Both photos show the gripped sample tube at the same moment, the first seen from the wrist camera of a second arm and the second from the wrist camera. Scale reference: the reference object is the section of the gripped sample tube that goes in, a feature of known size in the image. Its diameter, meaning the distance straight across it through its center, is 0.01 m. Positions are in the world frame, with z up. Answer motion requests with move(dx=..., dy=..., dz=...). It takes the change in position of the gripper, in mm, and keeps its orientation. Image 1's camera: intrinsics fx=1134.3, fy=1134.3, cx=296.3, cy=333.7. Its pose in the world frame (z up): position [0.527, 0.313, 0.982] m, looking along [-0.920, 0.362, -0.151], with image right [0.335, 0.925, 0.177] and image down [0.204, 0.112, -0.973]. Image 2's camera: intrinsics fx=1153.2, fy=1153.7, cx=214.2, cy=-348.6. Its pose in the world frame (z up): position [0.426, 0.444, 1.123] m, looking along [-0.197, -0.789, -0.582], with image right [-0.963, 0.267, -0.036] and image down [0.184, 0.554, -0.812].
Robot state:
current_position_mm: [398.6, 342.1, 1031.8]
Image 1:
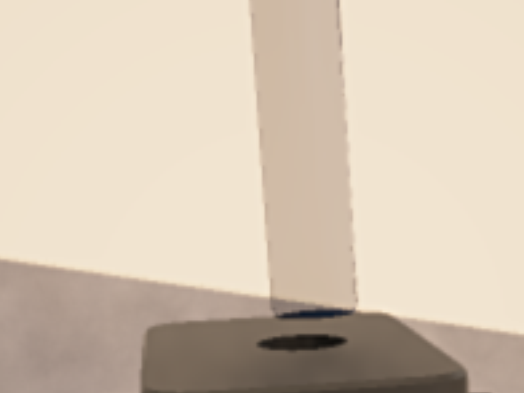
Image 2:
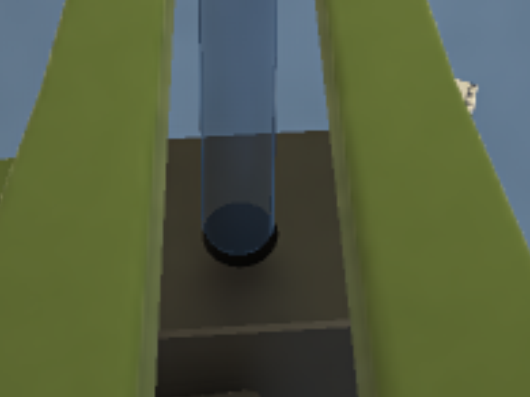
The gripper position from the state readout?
[398.6, 342.1, 1031.8]

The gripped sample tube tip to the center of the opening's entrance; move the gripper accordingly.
move(dx=-0.4, dy=-0.8, dz=-3.5)
